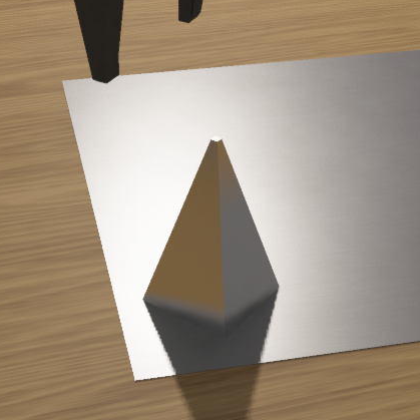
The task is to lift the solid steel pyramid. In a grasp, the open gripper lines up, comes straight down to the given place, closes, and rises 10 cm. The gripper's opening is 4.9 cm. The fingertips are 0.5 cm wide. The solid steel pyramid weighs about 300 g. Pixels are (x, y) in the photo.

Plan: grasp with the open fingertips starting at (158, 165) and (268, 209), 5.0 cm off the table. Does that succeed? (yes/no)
yes
